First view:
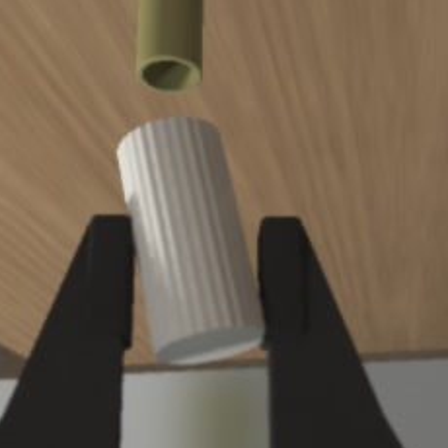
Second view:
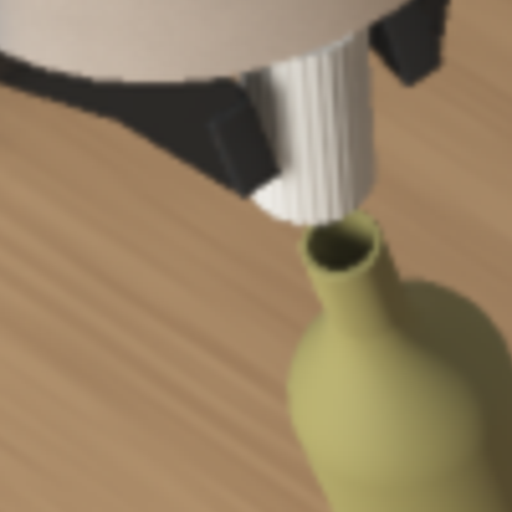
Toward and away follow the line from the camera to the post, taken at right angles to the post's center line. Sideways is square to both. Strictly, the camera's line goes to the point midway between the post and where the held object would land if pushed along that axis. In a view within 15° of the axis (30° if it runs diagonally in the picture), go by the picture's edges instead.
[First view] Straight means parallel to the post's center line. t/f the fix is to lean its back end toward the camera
false

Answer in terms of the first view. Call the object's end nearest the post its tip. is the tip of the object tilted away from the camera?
yes

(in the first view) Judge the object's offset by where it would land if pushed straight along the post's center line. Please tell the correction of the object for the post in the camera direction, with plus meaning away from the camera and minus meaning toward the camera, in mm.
+2.1 mm

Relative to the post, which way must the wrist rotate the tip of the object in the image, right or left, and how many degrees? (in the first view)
Right, 12 degrees

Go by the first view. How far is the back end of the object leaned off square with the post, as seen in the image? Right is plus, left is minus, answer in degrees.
12°
